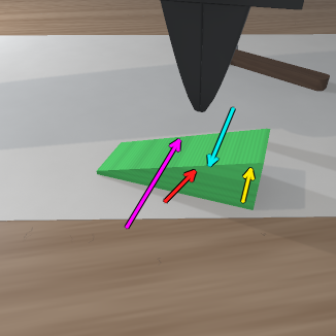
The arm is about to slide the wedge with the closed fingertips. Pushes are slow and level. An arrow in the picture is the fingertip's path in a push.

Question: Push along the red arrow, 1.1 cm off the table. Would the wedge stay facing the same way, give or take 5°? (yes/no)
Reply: yes
